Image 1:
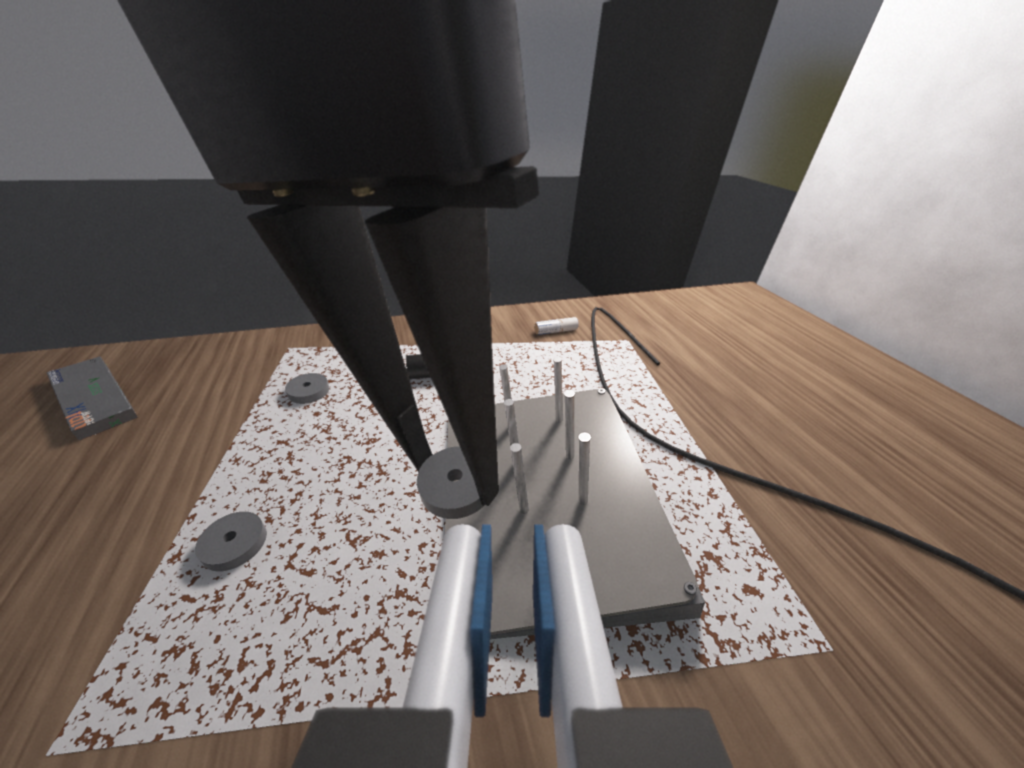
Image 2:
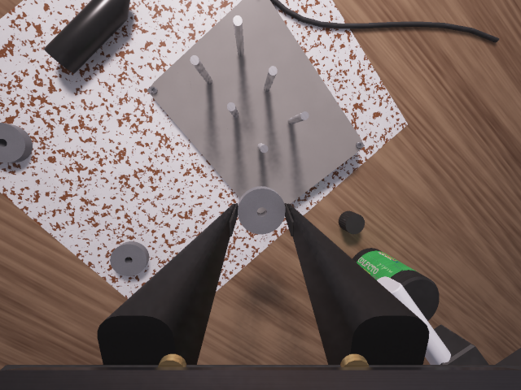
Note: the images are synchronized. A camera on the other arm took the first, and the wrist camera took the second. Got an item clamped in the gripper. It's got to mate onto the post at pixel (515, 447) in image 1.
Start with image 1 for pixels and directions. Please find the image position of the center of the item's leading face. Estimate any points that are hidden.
[457, 486]
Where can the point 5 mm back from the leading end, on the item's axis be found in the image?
[455, 479]
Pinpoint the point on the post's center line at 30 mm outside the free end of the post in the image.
[510, 406]
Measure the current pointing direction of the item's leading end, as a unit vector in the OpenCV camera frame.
[0.04, 0.76, 0.65]
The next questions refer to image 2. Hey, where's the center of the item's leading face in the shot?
[260, 208]
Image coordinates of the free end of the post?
[264, 148]
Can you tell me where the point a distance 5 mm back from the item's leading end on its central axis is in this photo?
[261, 210]
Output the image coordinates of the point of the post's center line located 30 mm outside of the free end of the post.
[267, 151]
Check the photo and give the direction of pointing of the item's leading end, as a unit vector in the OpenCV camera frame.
[-0.11, -0.24, 0.97]
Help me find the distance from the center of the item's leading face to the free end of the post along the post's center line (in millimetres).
14
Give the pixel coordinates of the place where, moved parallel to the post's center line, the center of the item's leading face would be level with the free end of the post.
[259, 203]
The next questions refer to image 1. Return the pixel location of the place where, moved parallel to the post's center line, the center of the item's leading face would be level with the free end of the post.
[462, 504]
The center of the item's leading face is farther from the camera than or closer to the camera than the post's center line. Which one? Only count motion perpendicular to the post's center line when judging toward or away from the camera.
closer
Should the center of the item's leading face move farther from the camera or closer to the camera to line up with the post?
farther
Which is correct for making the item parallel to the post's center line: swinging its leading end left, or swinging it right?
right
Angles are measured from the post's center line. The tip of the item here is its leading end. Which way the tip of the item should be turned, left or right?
It should be turned to the right.
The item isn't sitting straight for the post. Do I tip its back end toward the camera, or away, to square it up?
Away
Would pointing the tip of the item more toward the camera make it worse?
No
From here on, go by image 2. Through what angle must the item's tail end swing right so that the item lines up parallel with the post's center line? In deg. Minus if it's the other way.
-3.4
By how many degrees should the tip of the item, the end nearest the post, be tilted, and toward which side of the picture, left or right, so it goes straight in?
3.4° to the right
